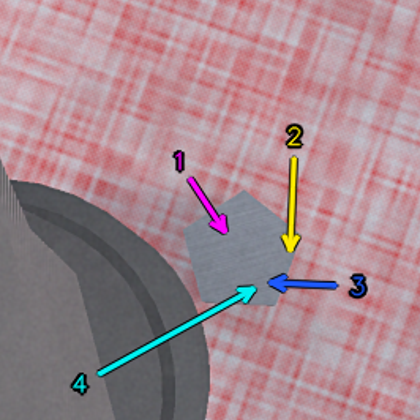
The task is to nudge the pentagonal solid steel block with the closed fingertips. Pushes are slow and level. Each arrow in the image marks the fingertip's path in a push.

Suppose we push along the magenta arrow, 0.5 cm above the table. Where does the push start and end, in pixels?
From (190, 179) to (224, 230)

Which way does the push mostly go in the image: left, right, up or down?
down

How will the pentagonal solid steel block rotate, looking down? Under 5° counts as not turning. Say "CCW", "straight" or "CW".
straight
